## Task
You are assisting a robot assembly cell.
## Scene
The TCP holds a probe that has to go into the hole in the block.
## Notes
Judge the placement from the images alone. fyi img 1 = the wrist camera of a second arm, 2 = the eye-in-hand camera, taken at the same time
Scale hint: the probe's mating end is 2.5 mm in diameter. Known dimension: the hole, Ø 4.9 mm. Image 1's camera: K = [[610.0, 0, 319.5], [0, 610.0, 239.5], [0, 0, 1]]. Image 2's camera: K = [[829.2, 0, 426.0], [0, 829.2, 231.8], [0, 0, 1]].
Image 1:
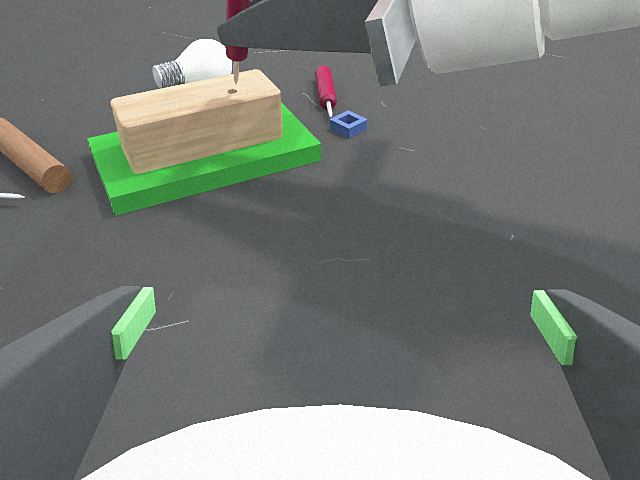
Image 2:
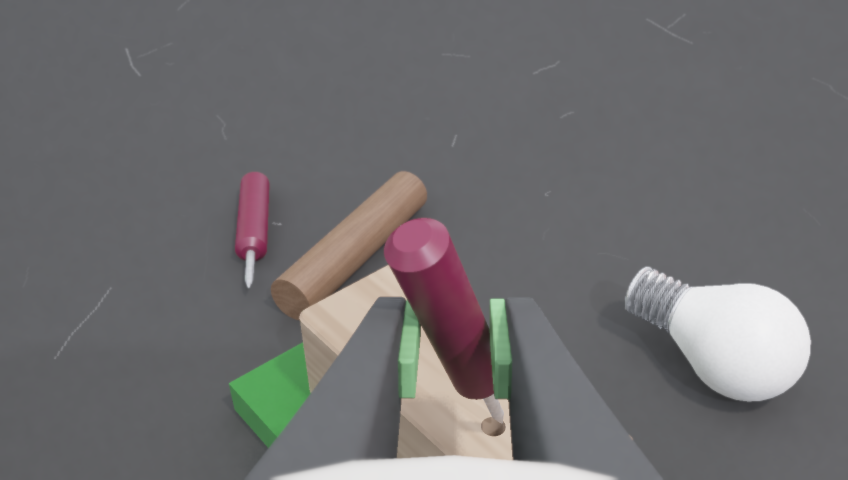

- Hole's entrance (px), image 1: [232, 91]
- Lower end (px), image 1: [235, 84]
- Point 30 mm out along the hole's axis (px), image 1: [225, 29]
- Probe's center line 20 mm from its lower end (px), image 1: [236, 51]
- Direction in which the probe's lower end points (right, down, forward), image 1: [-0.14, 0.52, 0.84]
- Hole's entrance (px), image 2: [493, 426]
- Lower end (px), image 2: [501, 422]
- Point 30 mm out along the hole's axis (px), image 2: [499, 313]
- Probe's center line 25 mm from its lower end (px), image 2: [470, 356]
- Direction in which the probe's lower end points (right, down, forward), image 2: [0.28, 0.62, 0.73]
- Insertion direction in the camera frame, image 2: [0.01, 0.80, 0.60]
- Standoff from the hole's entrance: 3.0 mm
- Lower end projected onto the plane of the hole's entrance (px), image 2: [501, 433]
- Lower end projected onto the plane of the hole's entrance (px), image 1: [236, 90]
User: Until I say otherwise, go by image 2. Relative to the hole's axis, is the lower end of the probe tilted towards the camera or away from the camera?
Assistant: Away
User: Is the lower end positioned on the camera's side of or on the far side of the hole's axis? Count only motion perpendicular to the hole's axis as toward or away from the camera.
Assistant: Camera's side
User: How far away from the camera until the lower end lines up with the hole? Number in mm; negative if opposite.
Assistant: 1.5
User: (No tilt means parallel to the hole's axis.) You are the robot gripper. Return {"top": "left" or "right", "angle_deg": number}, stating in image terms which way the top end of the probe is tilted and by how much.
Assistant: {"top": "left", "angle_deg": 14}
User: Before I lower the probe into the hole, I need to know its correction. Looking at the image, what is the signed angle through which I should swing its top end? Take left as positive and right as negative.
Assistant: -14°
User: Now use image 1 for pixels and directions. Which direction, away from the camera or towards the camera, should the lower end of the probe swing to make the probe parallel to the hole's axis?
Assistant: Towards
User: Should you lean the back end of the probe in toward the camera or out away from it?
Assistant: away
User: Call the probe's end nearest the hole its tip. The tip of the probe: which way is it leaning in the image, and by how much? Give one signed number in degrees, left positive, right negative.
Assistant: 5°
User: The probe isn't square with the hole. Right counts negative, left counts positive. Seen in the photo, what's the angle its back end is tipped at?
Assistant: -5°
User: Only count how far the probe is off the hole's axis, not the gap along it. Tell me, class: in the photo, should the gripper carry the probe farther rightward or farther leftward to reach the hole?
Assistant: It should carry it farther leftward.
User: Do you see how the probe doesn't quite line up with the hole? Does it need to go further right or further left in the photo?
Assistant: It needs to go further left.
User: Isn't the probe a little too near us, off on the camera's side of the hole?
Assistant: No
